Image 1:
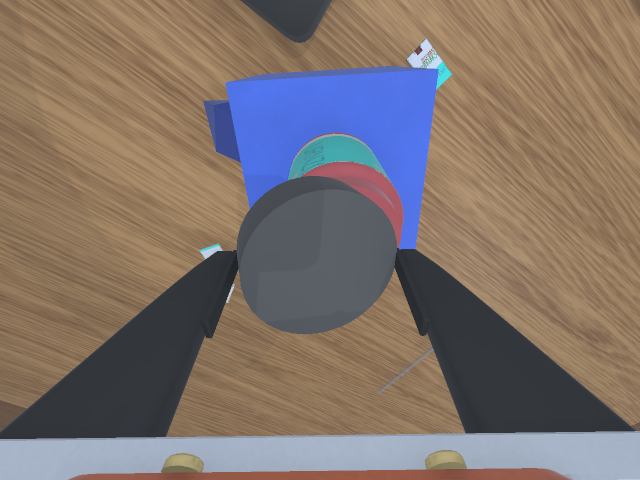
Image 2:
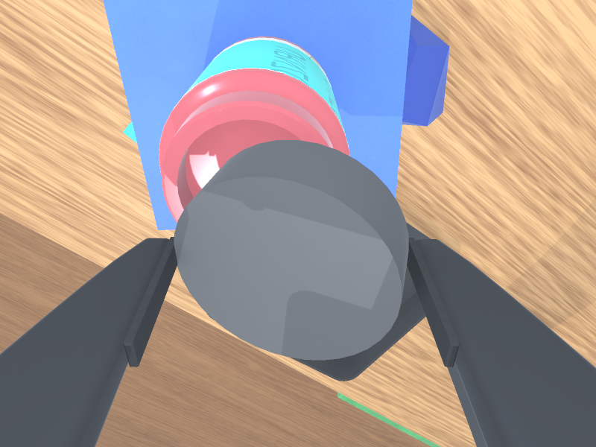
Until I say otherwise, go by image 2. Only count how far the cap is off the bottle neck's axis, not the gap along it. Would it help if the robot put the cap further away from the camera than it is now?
No
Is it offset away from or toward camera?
Away
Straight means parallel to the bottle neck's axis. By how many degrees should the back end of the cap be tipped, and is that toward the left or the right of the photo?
16°, toward the right.
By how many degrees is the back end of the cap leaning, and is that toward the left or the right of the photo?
16°, toward the left.
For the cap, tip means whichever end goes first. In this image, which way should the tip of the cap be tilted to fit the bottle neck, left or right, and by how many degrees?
Left, 16 degrees
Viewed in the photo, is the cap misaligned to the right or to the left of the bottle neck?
Right
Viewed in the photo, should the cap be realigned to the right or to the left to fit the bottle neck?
Left
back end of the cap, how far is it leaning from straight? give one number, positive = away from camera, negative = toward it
+7°
